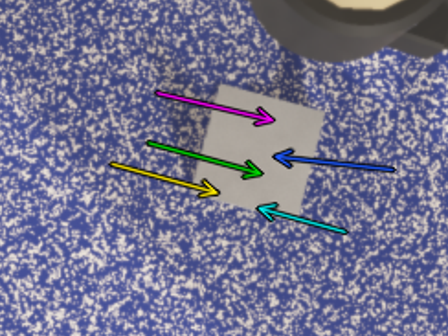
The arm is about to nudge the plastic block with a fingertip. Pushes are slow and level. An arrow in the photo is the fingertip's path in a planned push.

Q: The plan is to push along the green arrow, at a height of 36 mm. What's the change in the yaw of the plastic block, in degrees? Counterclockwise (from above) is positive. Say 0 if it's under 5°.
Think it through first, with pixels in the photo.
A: The push goes from (148, 142) to (260, 173).
In the photo, it goes mostly right.
The center of mass is at (254, 154).
The push's line passes below the center of mass.
Pushing right, below the center of mass, turns it counterclockwise.
Answer: 28
